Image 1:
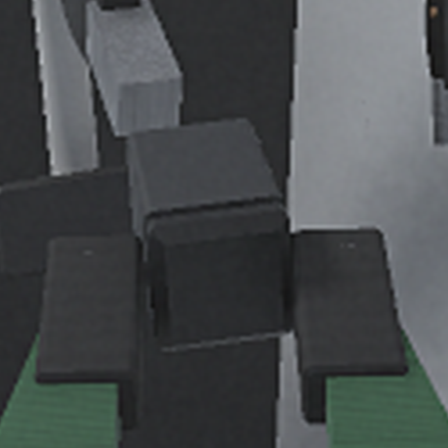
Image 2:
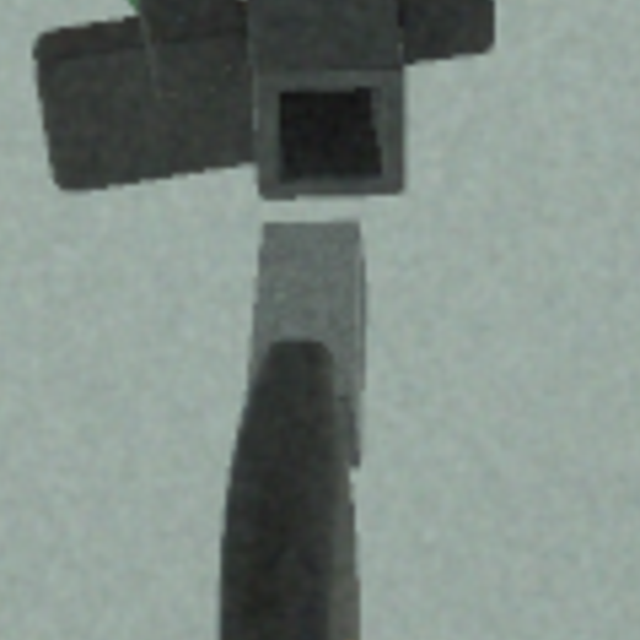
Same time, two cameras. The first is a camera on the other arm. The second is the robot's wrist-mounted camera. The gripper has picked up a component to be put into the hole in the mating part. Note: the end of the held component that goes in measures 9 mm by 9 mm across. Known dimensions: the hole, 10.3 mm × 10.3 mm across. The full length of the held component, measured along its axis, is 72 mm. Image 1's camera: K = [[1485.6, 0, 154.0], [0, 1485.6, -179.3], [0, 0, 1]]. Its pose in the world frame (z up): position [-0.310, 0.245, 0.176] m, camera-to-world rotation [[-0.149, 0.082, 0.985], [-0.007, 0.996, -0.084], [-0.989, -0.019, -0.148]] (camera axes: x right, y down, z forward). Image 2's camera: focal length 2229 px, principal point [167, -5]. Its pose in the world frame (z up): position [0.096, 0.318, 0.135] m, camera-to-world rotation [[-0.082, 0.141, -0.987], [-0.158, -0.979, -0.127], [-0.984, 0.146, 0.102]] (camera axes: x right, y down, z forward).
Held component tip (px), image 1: [149, 107]
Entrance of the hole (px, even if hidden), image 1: [192, 180]
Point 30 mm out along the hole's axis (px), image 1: [161, 77]
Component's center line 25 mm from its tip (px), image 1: [111, 11]
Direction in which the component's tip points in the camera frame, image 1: [0.23, 0.42, -0.88]
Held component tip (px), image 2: [315, 255]
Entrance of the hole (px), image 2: [331, 135]
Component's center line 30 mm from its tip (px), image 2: [298, 515]
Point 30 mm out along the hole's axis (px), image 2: [349, 308]
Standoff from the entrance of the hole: 22 mm
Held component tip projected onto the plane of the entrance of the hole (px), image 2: [304, 130]
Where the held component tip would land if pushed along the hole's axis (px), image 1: [171, 188]
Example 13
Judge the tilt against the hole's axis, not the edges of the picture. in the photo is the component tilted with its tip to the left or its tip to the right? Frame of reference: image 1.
right
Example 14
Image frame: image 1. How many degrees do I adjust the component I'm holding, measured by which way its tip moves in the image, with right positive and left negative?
-3.7°
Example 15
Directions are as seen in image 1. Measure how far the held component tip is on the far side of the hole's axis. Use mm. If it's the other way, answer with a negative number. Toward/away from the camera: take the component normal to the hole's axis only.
0
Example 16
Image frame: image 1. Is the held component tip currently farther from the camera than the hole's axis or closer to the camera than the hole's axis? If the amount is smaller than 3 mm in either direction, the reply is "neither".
neither
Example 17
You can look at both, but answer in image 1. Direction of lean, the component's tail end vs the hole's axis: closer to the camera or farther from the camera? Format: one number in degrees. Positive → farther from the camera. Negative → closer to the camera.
-11.5
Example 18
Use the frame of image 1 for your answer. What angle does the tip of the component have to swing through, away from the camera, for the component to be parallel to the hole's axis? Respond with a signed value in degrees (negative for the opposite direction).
-11.5
